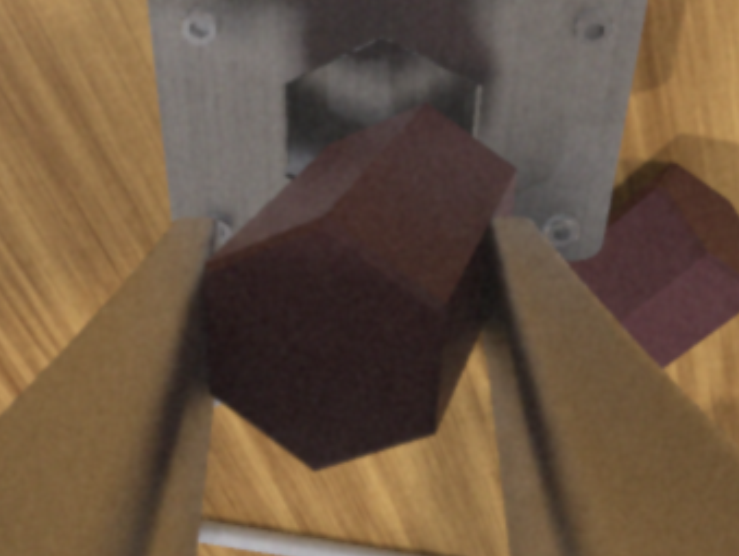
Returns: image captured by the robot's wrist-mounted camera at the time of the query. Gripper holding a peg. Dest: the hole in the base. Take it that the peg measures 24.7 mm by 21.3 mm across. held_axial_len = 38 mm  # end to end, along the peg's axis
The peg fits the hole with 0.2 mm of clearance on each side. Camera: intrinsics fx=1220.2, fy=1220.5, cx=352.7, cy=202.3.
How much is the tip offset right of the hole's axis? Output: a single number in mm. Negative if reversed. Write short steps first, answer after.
Tip at x=420, y=205, hole at x=379, y=132
Gap along the axis ≈ 8.2 mm
Pushed straight in, it lands at x=417, y=161
Its miss has a component of 35.5 px right
Scale that way ≈ 8.51 px/mm
Offset = 35.5 / 8.51 = 4.2 mm
Answer: 4.2
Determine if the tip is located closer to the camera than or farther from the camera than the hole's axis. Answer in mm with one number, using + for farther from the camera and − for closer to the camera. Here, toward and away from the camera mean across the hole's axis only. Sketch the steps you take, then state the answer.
Tip at x=420, y=205, hole at x=379, y=132
Gap along the axis ≈ 8.2 mm
Pushed straight in, it lands at x=417, y=161
Its miss has a component of 30.4 px farther from the camera
Scale that way ≈ 6.8 px/mm
Offset = 30.4 / 6.8 = 4.5 mm
Answer: 4.5
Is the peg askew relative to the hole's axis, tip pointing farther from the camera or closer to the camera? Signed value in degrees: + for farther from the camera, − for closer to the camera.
21
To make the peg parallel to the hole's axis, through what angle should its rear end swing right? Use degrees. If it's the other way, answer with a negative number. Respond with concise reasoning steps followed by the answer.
Tip at x=420, y=205
30 mm back along its center line: x=344, y=312
If it were straight, that would be at x=434, y=408
The difference has a component of 84.0 px left
At about 10.76 px/mm, that's 84.0 / 10.76 = 7.8 mm
Its rear end leans asin(7.8 / 30) = 15° that way, so its tip points right
Answer: 15
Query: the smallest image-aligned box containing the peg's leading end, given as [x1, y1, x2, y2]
[335, 113, 510, 293]
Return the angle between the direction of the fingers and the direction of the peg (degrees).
21 degrees
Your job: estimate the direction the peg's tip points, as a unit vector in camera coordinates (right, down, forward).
[0.28, -0.32, 0.90]
